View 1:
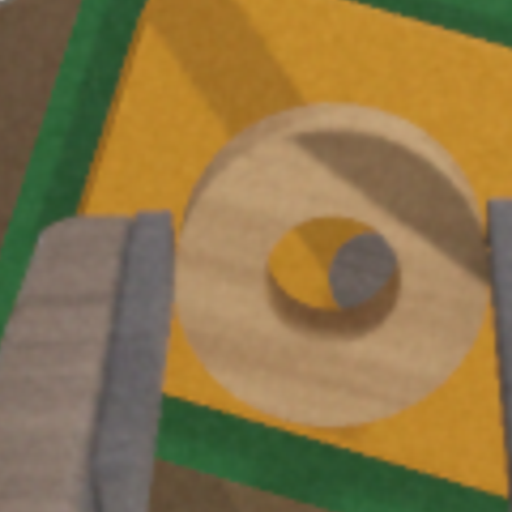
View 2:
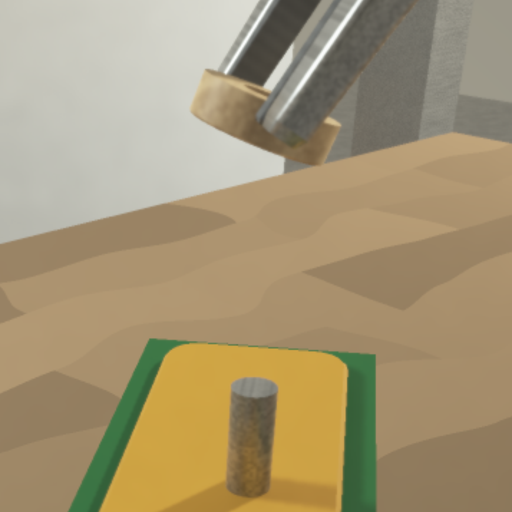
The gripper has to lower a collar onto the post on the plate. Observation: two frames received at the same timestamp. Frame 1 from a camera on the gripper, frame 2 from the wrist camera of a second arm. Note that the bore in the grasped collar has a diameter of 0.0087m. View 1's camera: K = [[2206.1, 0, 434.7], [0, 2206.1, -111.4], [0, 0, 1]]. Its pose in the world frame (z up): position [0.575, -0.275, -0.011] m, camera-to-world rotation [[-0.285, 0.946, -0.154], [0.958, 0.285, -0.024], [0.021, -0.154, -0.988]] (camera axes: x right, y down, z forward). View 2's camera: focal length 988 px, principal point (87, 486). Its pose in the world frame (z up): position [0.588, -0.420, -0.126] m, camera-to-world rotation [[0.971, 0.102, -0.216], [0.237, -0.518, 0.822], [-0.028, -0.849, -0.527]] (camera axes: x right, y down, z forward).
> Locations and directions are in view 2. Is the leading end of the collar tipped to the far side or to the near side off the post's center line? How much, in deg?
Near side, 6 degrees

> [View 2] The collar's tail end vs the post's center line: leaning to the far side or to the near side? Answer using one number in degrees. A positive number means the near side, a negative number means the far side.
-6

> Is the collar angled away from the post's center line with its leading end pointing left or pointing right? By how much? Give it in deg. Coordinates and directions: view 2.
Left, 21 degrees

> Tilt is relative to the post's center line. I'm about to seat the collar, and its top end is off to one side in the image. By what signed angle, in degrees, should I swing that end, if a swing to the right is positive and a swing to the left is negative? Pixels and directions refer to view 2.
-21°

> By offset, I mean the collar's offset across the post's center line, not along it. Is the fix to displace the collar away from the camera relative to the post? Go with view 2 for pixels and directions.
Yes

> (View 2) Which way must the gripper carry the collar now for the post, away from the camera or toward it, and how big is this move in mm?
Away from the camera, 3.1 mm.
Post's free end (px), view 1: (374, 277)
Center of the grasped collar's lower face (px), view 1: (332, 247)
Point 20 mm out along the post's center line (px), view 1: (373, 283)
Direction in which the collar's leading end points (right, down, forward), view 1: [-0.04, -0.22, 0.98]
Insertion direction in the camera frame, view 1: [-0.02, 0.15, 0.99]
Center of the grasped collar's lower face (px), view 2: (255, 137)
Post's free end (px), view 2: (254, 387)
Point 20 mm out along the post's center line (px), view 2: (262, 267)
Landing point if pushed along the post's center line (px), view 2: (240, 394)
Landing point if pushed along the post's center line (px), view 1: (344, 244)

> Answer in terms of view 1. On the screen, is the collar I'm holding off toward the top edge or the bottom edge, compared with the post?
top

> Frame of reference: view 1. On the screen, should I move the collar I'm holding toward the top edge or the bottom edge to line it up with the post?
bottom
